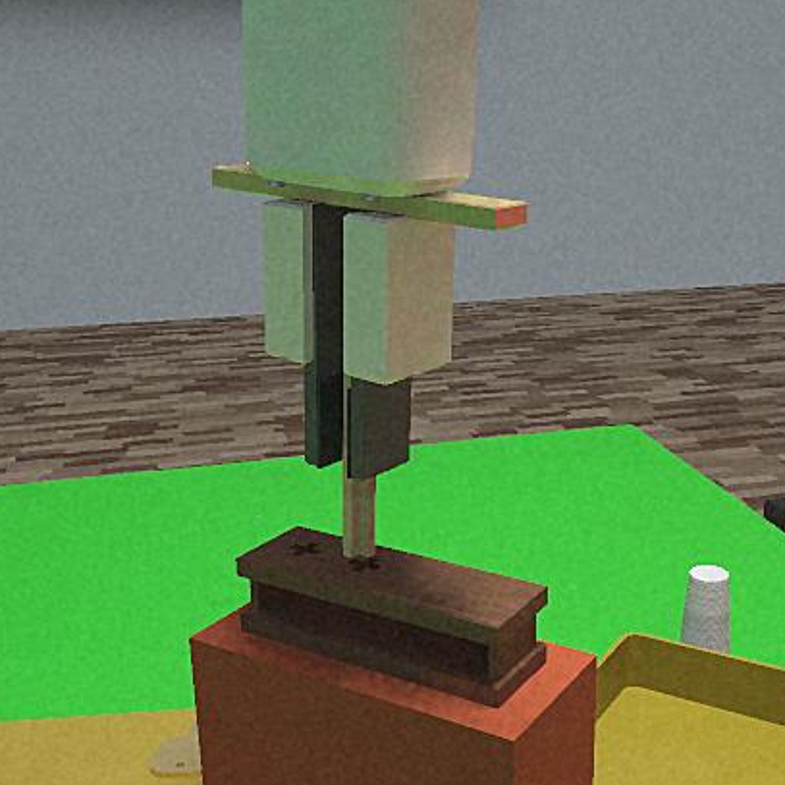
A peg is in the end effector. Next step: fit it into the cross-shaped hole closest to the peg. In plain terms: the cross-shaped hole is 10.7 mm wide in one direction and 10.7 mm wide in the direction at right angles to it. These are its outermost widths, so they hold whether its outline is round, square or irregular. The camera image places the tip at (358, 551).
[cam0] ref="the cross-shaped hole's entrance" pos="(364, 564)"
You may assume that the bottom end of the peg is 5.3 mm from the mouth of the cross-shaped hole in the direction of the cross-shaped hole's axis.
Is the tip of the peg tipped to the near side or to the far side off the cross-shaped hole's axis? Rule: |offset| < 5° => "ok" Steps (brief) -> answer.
If it were straight, the peg would be seen about 66° from end-on
It's seen about 64° from end-on
Its upper end leans 66 - 64 = 2° to the near side, so its tip points to the far side
Answer: ok
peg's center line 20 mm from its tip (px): (359, 492)
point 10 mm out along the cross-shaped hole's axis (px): (363, 534)
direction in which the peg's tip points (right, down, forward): [-0.05, 0.95, 0.32]
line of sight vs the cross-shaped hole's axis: 65°
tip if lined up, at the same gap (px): (363, 548)
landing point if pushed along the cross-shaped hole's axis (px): (359, 567)
